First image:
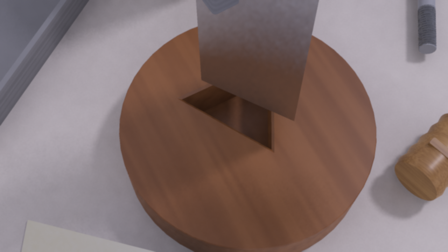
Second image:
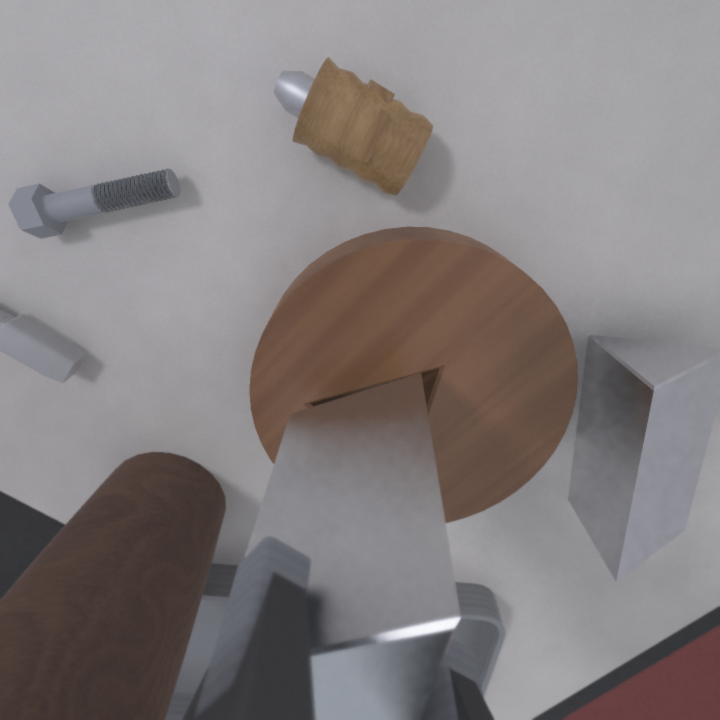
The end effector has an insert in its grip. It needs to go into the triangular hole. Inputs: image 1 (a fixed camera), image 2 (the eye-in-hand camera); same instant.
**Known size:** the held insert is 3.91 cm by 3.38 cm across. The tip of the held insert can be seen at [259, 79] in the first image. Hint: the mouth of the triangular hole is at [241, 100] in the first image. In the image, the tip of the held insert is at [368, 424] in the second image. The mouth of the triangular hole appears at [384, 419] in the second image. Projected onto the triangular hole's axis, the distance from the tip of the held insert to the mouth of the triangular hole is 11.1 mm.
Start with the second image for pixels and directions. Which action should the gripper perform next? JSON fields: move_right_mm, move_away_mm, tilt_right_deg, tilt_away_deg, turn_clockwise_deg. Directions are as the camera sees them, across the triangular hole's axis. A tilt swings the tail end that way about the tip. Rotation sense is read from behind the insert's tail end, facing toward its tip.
{"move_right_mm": 4.9, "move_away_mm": 5.6, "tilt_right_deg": 2, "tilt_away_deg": -1, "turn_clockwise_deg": 4}
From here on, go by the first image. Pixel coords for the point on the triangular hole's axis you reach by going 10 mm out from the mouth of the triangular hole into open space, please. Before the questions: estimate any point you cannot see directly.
[242, 87]
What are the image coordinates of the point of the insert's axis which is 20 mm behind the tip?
[262, 48]
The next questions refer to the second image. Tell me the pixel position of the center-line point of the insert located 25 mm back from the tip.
[365, 483]
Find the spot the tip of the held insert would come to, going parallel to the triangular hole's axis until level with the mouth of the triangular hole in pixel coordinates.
[367, 405]
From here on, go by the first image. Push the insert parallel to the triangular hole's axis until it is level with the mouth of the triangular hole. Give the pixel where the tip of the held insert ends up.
[258, 93]
